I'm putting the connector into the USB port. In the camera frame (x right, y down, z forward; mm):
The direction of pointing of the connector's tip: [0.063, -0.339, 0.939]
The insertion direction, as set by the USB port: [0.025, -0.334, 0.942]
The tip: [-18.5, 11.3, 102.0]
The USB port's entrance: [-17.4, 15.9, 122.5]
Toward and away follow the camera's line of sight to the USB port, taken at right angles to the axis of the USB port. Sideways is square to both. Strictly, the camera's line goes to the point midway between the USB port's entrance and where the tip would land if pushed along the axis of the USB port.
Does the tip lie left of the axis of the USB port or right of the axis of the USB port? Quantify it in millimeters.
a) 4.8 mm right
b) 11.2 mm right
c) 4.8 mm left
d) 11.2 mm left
c
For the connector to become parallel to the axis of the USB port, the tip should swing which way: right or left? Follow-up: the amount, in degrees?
Left, 2°
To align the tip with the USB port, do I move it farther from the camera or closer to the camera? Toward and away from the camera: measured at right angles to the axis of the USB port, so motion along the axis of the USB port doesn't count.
Farther
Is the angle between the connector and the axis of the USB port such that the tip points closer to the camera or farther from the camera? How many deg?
Closer, 1°
